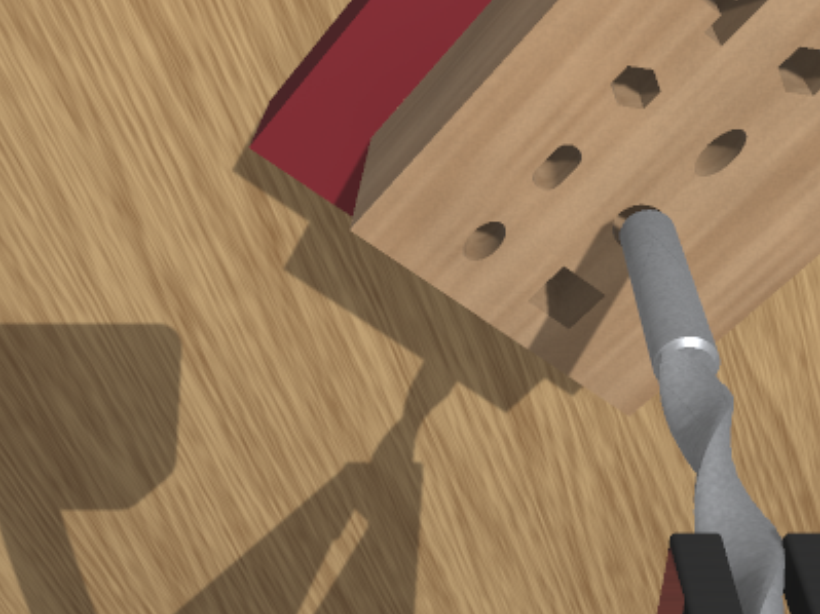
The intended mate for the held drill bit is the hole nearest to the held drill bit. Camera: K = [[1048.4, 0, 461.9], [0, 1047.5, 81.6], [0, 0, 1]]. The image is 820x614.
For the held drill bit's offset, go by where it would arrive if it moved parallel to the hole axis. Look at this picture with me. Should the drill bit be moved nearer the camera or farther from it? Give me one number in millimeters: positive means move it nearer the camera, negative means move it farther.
-4.4 mm
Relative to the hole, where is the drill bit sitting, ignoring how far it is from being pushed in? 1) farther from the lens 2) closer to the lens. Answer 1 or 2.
2
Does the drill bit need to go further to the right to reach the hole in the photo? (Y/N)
N
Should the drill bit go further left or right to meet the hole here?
left
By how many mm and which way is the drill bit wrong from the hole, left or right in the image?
1.1 mm right
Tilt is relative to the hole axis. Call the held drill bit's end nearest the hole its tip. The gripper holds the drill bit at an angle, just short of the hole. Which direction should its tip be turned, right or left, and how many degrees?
Right, 2 degrees
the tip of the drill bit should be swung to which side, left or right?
right
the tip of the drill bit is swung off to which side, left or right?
left
